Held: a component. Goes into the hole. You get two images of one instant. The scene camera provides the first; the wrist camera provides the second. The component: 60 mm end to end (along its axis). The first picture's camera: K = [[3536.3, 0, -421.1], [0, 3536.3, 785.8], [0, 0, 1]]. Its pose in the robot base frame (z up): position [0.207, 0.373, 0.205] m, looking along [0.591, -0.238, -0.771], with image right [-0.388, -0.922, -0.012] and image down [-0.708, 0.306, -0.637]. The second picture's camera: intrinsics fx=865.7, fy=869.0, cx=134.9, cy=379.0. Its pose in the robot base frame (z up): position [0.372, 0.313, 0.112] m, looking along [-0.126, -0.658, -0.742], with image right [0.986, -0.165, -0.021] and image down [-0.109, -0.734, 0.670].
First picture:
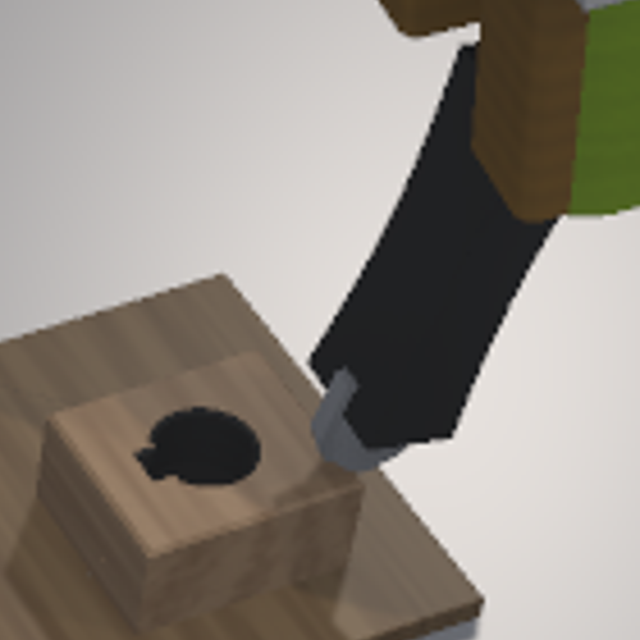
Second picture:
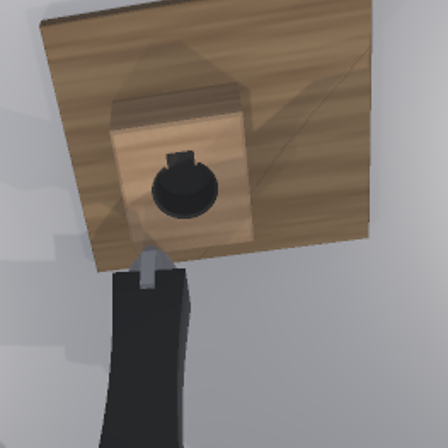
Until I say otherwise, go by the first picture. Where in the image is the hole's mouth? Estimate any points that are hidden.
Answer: [204, 447]

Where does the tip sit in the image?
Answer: [352, 452]

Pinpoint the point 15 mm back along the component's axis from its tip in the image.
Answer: [425, 308]

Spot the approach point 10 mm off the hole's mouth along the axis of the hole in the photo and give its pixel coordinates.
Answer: [221, 352]

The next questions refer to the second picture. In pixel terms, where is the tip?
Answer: [154, 259]

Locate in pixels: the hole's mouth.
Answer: [185, 190]

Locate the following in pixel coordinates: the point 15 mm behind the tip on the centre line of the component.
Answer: [149, 345]

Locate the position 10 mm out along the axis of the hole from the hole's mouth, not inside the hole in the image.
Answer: [186, 232]

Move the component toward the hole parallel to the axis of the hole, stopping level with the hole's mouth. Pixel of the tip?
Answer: [154, 257]

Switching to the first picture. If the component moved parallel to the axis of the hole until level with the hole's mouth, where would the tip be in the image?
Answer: [350, 458]

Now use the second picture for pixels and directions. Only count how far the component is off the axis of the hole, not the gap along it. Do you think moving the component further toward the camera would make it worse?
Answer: No

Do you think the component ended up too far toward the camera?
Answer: No

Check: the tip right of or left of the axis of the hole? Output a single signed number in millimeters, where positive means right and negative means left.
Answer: -4.3

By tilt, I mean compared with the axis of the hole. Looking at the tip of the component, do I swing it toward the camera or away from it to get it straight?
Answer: Away

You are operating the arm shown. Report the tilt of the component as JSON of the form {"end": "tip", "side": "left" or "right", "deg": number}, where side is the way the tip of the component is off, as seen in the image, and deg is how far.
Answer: {"end": "tip", "side": "right", "deg": 2}

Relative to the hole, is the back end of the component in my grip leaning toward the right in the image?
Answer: No

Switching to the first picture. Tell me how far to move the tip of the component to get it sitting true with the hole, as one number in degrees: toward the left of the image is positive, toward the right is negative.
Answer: -11°

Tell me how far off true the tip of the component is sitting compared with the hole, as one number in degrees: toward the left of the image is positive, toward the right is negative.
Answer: 11°
